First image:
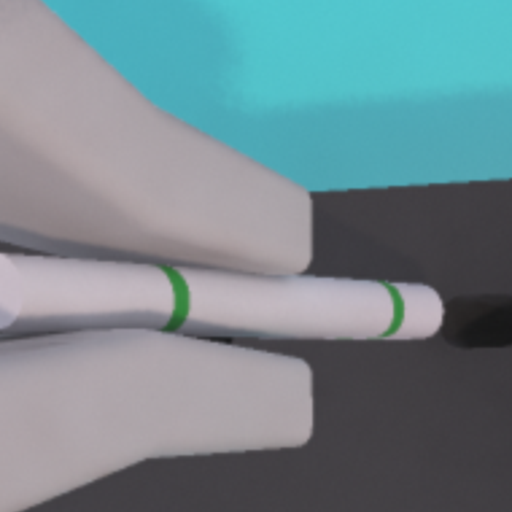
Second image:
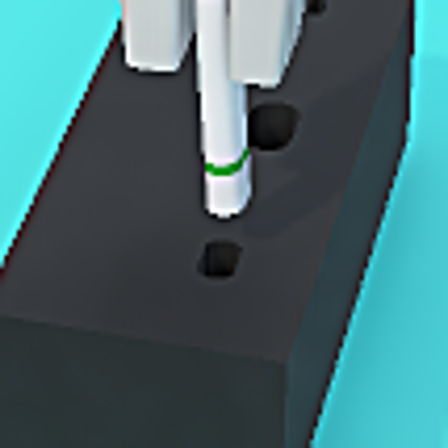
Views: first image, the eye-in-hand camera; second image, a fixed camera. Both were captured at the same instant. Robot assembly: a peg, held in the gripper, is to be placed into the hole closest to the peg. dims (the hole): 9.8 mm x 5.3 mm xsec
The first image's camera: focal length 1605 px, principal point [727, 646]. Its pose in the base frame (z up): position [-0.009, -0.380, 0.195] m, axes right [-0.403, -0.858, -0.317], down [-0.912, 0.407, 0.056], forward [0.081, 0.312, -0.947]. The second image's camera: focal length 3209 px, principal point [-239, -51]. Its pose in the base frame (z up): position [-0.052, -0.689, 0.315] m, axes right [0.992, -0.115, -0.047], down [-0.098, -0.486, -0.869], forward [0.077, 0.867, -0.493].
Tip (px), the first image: [401, 312]
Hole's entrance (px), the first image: [483, 321]
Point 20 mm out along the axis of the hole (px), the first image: [378, 290]
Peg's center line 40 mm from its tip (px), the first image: [82, 297]
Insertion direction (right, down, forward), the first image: [0.32, -0.06, 0.95]
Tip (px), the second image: [229, 199]
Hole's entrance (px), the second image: [219, 259]
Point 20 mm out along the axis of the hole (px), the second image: [223, 141]
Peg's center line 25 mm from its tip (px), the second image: [218, 39]
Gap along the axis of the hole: 7 mm
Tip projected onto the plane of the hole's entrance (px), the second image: [228, 238]
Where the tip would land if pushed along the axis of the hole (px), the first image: [435, 321]

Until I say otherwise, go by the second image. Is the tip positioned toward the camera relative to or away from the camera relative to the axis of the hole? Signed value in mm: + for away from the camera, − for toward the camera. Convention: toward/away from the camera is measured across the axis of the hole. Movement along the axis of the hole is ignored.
5

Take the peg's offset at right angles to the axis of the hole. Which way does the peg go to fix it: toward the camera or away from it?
Toward the camera, 5 mm.

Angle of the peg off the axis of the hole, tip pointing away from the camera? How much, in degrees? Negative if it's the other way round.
-7

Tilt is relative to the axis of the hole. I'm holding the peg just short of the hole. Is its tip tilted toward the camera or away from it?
Toward the camera.

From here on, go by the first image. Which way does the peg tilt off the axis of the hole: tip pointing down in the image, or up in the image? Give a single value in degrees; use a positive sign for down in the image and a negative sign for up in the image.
-8

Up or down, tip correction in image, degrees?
Down 8°

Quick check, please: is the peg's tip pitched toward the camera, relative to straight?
Yes

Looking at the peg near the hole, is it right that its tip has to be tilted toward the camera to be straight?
No

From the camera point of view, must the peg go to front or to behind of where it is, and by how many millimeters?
To front, 5 mm
